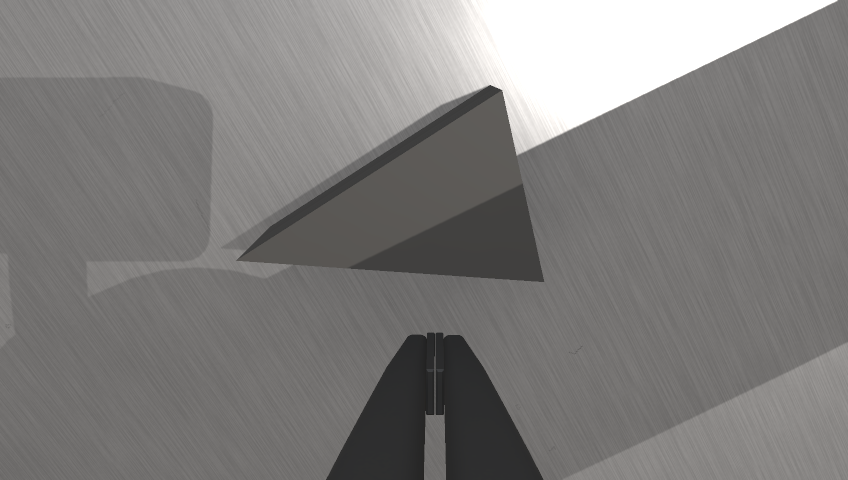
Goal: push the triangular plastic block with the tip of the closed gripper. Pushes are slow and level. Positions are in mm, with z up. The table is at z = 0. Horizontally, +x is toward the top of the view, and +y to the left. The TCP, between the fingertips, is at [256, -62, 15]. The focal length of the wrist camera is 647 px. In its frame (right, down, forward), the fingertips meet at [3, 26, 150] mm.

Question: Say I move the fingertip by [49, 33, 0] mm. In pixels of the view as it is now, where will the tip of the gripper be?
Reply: [280, 140]

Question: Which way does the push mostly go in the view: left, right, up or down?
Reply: up

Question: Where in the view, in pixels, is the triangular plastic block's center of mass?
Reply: [426, 199]

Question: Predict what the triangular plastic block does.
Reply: It slides, and turns clockwise by about 40° (seen from above).
